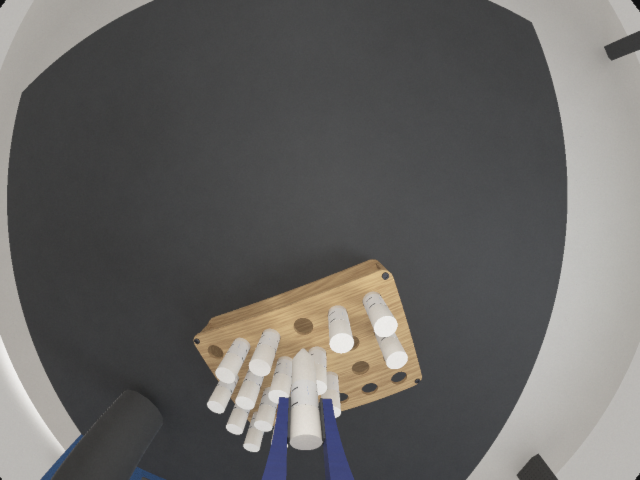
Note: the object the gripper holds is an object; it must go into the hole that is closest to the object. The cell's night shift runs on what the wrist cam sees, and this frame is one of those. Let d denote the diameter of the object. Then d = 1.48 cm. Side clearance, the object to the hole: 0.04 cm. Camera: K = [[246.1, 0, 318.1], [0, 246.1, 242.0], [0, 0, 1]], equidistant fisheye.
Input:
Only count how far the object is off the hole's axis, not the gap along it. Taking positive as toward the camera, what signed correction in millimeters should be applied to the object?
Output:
+6 mm

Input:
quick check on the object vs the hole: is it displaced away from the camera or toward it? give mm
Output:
away from the camera, 6 mm

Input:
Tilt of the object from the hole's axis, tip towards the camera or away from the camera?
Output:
towards

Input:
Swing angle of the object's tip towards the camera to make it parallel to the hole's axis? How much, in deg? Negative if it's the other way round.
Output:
-2

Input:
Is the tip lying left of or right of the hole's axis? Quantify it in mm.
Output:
right, 2 mm

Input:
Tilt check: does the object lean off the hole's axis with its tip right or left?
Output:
left

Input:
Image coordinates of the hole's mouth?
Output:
[303, 326]

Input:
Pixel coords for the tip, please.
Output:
[303, 350]

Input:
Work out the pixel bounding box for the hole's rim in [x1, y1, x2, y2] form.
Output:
[293, 317, 313, 335]

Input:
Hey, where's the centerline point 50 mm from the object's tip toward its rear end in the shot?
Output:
[304, 402]

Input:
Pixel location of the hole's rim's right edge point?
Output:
[313, 327]

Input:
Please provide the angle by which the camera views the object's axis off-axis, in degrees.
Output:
36 degrees

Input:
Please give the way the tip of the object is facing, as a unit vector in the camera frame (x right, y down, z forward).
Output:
[-0.07, -0.19, 0.98]

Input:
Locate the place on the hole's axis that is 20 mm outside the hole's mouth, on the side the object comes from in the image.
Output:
[301, 339]

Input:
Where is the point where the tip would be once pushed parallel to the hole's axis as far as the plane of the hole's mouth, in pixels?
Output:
[305, 333]
